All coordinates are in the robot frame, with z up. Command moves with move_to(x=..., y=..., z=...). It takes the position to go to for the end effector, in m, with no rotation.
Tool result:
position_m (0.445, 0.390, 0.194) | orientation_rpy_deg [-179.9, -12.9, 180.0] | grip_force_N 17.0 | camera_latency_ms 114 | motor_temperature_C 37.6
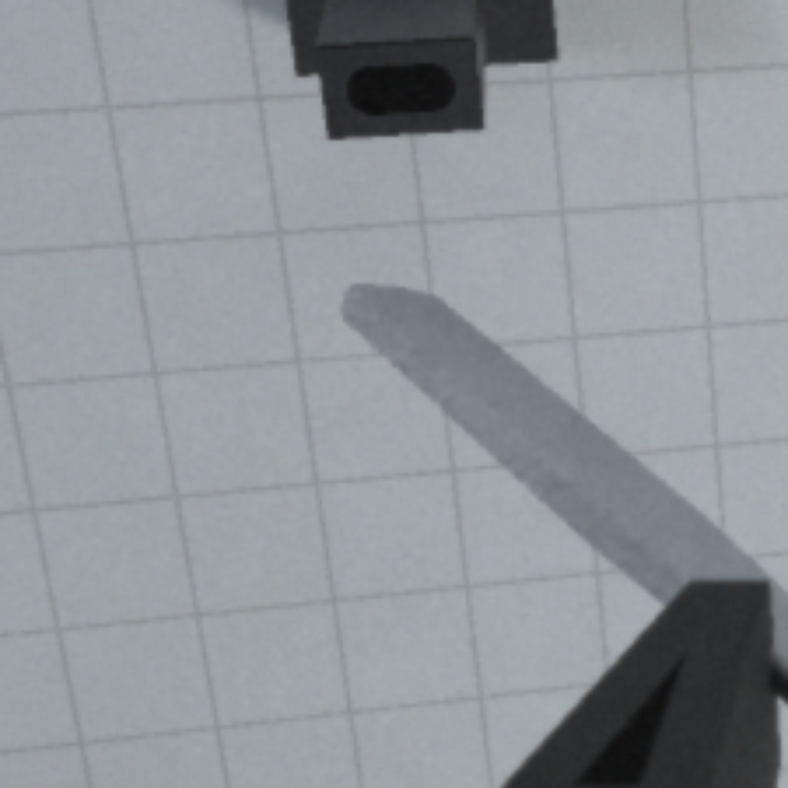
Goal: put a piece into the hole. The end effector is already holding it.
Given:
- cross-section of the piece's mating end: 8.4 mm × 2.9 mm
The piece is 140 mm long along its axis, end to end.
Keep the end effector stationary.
move_to(x=0.445, y=0.390, z=0.194)
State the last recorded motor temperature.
37.6 C
